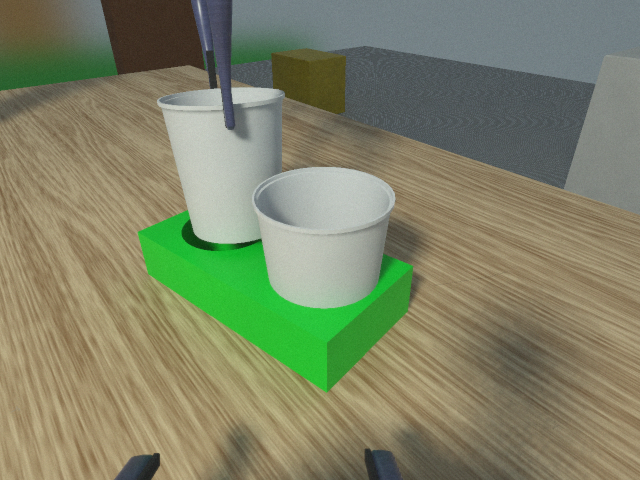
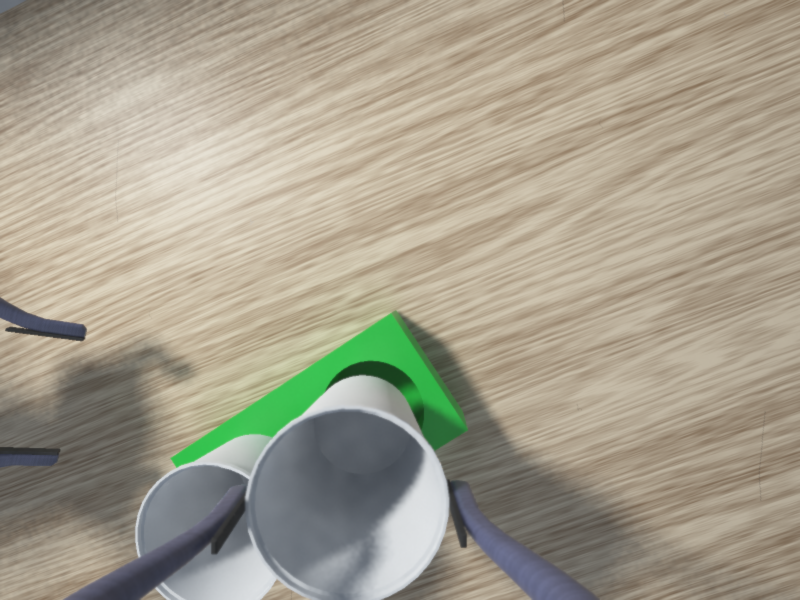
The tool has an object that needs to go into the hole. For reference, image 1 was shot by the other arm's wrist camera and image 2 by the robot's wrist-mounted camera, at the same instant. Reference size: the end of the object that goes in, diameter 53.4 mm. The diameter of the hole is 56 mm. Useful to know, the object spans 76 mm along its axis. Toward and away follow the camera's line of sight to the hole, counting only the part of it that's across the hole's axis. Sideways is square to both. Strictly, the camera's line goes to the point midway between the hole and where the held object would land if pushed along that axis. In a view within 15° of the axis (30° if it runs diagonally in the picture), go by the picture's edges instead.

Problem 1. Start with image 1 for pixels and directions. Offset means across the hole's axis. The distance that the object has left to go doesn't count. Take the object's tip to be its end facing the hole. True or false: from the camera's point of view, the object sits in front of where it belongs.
True
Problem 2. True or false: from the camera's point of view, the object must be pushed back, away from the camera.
True
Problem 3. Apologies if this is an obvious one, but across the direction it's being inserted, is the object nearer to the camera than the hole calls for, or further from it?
nearer
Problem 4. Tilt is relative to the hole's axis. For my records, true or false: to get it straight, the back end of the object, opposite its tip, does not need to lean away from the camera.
True
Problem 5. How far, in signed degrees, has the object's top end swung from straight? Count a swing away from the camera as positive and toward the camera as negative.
+6°
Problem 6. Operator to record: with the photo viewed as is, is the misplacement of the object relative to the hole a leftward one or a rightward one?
Rightward
